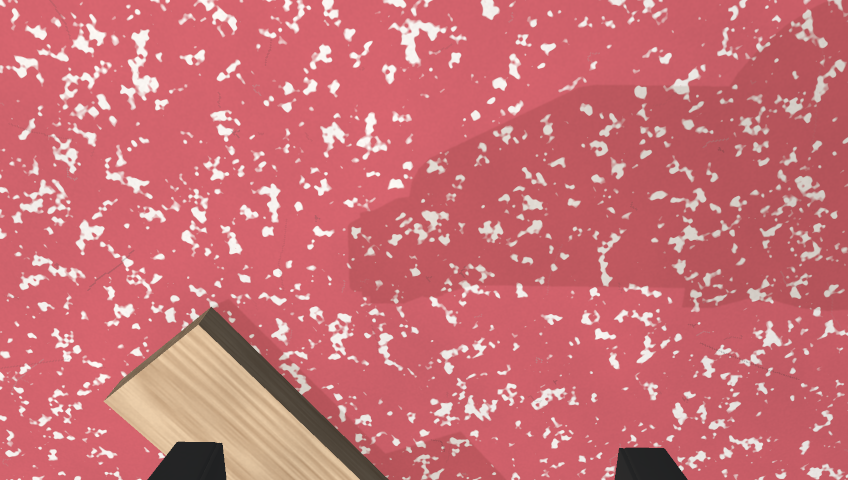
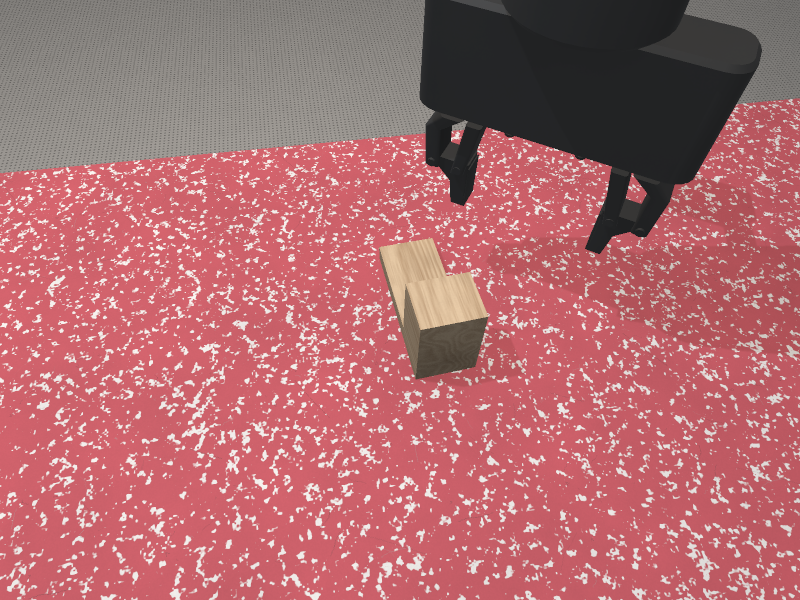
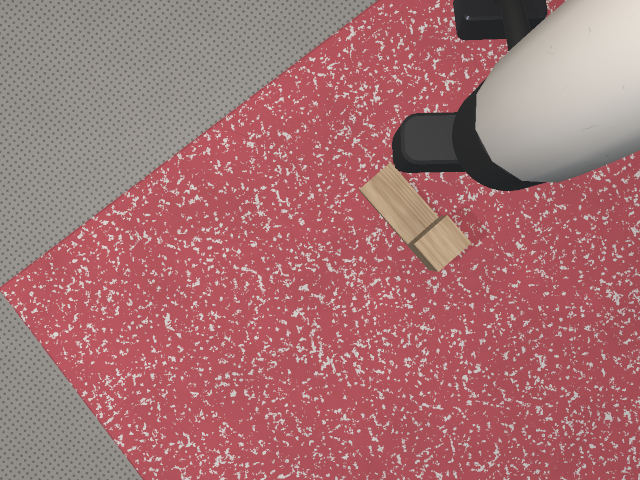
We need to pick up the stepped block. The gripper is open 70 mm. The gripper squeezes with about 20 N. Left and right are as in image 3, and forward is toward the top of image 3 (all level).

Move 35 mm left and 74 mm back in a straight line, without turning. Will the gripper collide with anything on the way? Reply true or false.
false
